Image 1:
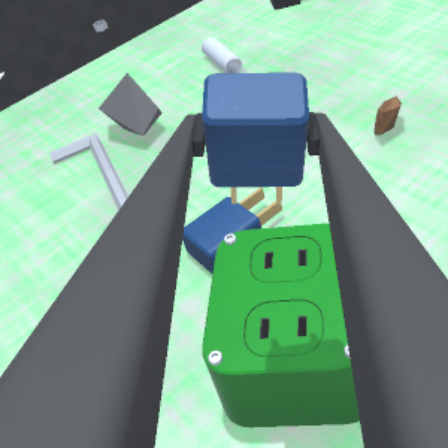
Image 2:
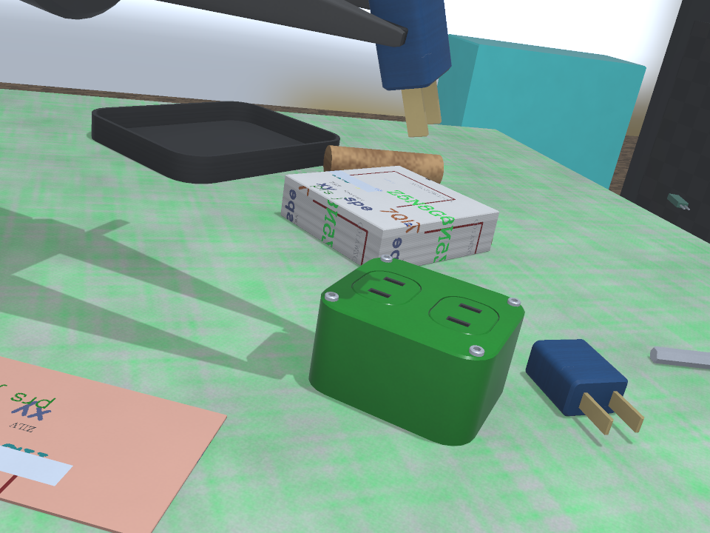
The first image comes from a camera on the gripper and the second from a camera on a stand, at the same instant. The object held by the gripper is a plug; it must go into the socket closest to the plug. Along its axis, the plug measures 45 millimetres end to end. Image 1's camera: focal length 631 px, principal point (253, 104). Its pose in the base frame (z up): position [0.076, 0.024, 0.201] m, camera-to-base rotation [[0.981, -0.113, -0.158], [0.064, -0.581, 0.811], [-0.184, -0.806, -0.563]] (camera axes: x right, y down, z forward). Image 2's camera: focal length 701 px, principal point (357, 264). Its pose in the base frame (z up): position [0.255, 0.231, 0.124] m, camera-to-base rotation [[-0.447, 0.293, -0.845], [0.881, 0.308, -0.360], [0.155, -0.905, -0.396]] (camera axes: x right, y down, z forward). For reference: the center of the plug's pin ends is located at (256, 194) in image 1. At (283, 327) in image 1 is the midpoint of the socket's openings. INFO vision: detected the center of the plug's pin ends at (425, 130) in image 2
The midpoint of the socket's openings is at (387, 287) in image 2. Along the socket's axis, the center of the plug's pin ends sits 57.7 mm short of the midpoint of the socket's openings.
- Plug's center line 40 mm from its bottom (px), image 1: (255, 108)
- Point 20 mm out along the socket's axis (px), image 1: (273, 288)
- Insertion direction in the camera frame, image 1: [0.18, 0.81, 0.56]
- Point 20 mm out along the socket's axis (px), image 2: (397, 235)
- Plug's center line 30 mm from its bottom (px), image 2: (411, 33)
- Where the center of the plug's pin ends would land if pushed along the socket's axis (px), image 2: (393, 291)
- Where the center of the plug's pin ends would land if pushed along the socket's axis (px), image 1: (287, 318)

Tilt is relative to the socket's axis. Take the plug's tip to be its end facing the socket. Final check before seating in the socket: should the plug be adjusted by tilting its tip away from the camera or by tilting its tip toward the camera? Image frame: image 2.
It should be adjusted by tilting its tip 5° toward the camera.

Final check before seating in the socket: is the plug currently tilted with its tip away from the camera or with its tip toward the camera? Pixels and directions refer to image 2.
It is tilted with its tip 5° away from the camera.

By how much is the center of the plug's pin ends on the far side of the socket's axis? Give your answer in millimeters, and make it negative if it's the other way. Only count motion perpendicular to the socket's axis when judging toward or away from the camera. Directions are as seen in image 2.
-2.3

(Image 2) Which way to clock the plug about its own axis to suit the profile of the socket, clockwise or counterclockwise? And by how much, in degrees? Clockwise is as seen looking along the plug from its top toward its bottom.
Clockwise, 2°
